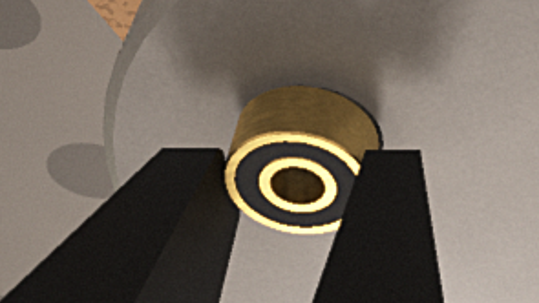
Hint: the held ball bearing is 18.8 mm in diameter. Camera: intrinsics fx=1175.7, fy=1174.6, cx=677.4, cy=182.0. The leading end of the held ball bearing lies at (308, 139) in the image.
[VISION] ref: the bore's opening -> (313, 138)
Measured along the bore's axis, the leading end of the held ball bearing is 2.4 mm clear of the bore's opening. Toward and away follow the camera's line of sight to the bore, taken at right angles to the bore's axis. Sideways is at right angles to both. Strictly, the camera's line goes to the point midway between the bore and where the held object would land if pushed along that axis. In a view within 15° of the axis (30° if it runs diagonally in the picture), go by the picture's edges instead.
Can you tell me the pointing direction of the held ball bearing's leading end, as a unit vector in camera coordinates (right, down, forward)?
[-0.07, -0.69, 0.72]

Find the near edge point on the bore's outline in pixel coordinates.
(325, 87)

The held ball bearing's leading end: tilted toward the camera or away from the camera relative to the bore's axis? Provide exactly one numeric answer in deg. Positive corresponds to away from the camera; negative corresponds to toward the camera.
0

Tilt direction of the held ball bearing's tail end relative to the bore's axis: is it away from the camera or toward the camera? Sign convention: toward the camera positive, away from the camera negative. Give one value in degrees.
0

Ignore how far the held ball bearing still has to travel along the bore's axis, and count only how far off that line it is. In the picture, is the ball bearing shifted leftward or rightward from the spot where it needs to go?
It's shifted leftward.

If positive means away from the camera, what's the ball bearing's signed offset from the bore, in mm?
-1.8 mm

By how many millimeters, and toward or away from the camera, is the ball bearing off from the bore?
1.8 mm toward the camera.

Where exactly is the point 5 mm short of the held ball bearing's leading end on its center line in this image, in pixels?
(302, 163)
